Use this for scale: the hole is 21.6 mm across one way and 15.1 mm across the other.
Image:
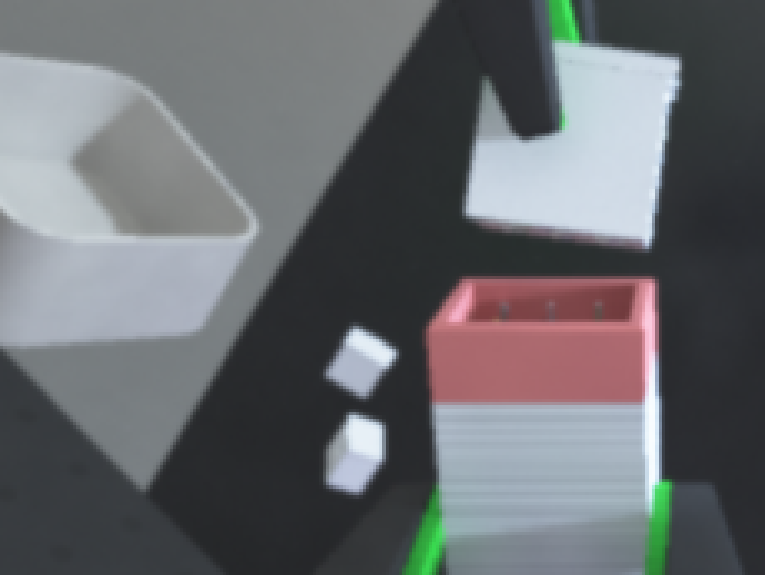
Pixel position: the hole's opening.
(547, 301)

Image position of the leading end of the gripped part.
(561, 234)

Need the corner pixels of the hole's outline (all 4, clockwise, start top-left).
(471, 283), (638, 283), (629, 321), (446, 322)

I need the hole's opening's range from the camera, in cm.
14.9 cm

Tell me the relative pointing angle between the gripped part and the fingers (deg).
25

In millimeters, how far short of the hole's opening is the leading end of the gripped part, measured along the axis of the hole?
9 mm

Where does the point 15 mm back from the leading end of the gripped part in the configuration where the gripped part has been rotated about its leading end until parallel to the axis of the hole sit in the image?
(555, 110)

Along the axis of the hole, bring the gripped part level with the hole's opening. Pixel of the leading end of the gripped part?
(564, 303)

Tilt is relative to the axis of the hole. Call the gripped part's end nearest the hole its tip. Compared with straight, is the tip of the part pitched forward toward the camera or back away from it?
The tip is pitched forward toward the camera.

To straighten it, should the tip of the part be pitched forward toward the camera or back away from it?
The tip should be pitched back away from the camera.

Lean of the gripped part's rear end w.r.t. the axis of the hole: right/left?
Right

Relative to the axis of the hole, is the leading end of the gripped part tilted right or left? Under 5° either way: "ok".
Left

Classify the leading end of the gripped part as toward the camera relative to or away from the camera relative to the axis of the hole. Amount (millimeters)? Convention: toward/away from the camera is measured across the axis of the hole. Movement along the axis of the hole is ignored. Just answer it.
1 mm toward

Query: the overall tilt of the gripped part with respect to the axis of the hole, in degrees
22
